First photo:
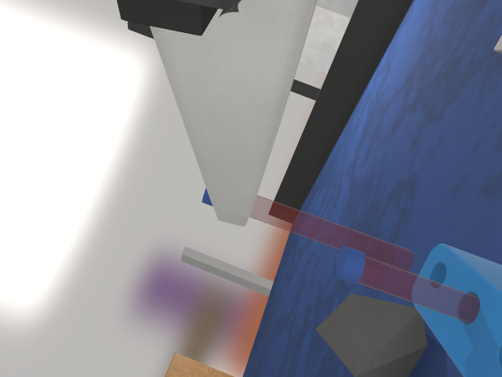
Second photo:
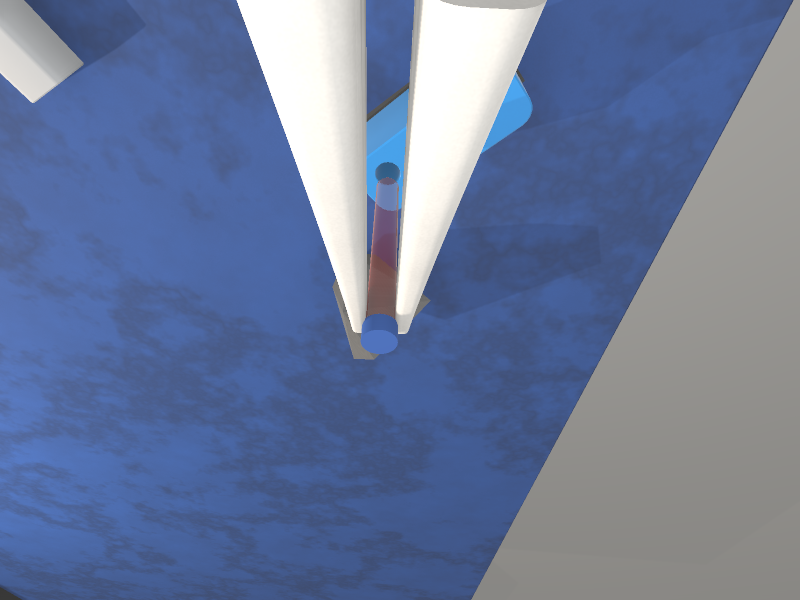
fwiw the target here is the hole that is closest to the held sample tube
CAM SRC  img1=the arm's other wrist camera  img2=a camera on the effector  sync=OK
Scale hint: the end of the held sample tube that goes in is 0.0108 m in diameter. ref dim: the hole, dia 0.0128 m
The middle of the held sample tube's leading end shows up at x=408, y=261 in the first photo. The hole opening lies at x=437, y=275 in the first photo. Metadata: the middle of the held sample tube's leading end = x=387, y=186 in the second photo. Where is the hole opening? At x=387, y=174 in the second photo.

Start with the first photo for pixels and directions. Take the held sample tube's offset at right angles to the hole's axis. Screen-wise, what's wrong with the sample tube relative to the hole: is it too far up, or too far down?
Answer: It's too far up on the screen.
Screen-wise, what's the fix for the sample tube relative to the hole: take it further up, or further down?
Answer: Take it further down on the screen.
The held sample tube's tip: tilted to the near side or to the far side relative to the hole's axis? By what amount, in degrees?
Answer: 3° to the near side
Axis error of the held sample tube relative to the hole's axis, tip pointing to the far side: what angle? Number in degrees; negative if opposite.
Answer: -3
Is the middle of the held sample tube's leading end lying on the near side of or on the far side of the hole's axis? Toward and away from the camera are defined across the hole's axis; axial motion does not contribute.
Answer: Near side
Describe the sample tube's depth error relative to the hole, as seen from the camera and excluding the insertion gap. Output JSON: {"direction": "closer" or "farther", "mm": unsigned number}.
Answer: {"direction": "closer", "mm": 1.8}
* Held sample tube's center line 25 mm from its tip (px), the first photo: x=357, y=243
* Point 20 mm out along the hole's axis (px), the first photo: x=398, y=261
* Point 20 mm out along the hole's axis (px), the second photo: x=387, y=194
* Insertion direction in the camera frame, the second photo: [-0.01, -0.67, 0.74]
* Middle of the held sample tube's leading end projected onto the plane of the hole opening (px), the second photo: x=388, y=170
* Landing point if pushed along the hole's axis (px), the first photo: x=440, y=273
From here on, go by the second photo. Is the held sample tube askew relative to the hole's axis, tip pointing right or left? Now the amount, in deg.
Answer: 1° right
